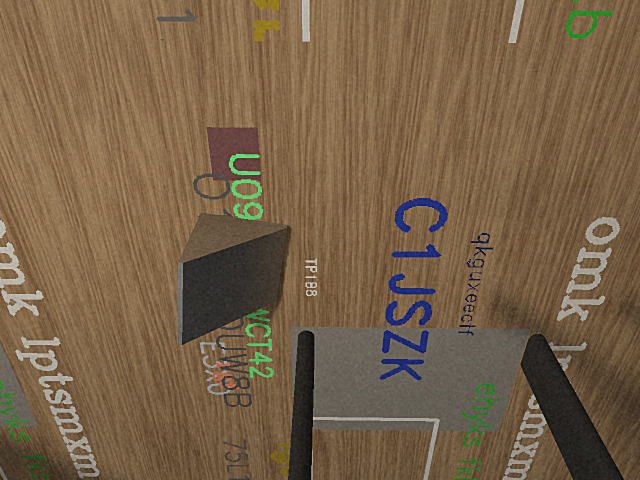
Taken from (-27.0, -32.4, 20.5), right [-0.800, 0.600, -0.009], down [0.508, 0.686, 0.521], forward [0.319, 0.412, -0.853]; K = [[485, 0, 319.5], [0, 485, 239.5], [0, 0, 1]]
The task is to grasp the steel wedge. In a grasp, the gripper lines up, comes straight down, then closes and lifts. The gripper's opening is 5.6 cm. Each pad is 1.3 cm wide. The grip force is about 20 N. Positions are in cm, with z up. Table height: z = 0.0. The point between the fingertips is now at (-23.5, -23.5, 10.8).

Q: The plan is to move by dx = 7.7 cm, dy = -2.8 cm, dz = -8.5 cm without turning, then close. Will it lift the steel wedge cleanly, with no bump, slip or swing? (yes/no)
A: no

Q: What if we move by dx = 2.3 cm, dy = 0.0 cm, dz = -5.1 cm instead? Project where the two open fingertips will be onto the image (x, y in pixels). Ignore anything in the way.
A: (268, 276) and (419, 278)

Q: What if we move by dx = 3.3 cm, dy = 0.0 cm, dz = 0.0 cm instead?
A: (223, 396) and (416, 398)

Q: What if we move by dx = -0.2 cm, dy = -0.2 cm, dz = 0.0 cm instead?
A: (315, 337) and (526, 340)

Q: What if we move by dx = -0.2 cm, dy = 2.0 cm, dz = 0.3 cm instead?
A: (362, 393) and (562, 396)

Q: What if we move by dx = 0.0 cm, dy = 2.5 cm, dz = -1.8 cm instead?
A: (361, 352) and (536, 354)

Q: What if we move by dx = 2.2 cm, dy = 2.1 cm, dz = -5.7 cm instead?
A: (305, 301) and (445, 303)

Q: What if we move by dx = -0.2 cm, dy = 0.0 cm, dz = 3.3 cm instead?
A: (317, 451) and (583, 455)

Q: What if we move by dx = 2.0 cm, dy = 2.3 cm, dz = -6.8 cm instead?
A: (312, 284) and (445, 286)
